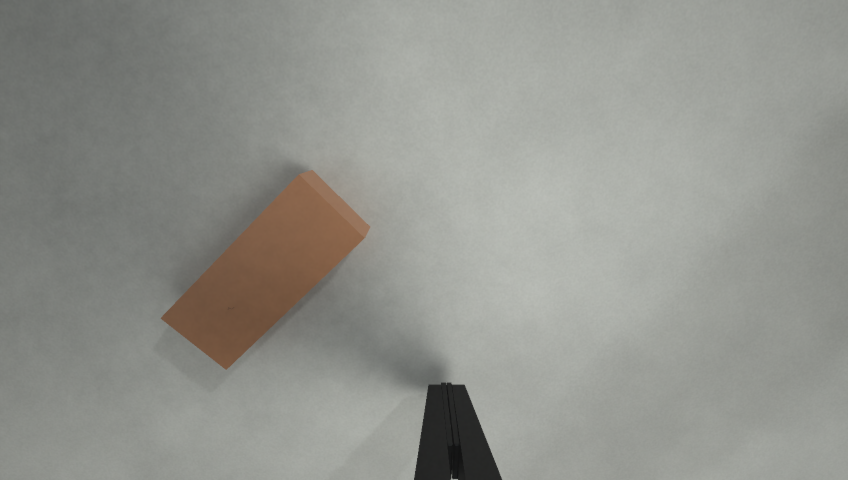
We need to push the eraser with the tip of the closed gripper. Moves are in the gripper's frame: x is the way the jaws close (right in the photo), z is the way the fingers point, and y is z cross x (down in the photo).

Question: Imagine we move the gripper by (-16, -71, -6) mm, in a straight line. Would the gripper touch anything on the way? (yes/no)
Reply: no

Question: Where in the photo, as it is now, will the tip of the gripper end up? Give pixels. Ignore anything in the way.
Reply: (394, 170)

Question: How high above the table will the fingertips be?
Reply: 12 mm

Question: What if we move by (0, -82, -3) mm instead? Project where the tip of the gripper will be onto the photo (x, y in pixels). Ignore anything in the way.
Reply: (457, 127)
